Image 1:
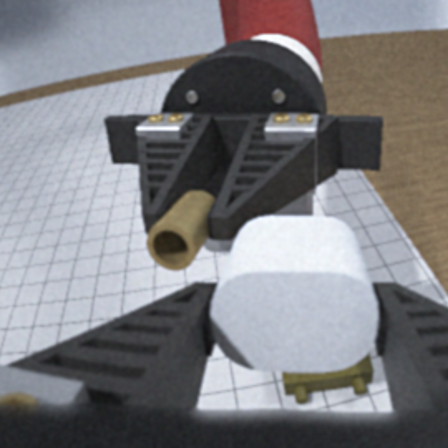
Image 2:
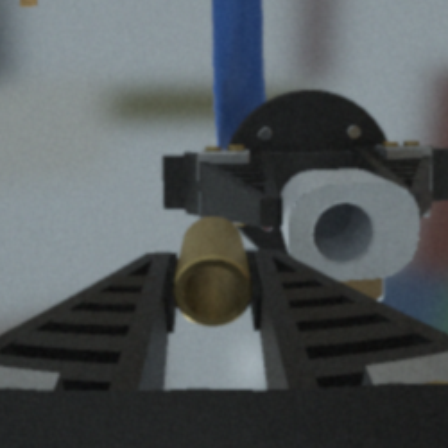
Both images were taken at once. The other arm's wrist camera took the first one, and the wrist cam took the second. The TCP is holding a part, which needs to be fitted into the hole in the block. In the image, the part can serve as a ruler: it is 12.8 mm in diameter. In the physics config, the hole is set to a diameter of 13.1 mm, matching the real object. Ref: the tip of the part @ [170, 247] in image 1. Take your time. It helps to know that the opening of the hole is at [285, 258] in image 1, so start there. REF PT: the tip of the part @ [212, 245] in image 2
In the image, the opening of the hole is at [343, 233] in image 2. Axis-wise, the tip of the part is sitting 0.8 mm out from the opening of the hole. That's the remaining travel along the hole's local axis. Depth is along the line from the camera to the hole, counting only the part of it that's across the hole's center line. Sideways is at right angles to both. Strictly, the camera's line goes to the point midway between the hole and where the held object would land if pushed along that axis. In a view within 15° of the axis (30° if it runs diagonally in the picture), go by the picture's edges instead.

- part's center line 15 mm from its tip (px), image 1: [189, 223]
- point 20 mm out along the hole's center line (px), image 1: [287, 228]
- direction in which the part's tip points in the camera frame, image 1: [-0.09, 0.27, -0.96]
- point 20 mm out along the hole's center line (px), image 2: [366, 260]
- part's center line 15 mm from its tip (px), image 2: [212, 272]
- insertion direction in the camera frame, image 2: [0.08, 0.00, 1.00]
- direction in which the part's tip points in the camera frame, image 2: [-0.01, -0.07, 1.00]
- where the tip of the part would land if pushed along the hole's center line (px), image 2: [212, 244]
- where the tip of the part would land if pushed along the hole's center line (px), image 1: [169, 249]

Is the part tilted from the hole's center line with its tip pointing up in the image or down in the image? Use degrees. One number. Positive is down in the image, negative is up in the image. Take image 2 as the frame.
-4

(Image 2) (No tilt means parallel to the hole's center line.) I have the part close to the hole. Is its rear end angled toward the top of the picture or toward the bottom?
Bottom

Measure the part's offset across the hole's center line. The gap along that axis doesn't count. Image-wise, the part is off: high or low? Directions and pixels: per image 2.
Low

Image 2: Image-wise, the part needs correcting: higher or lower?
Higher

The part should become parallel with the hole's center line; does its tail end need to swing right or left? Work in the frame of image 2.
left

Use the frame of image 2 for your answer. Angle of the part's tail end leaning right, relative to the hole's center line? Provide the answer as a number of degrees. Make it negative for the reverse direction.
5

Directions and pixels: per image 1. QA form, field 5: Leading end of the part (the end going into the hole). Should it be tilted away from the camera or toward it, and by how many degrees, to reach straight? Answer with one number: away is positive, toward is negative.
-5°

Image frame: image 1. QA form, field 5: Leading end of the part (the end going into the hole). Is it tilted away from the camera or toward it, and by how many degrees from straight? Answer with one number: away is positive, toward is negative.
5°
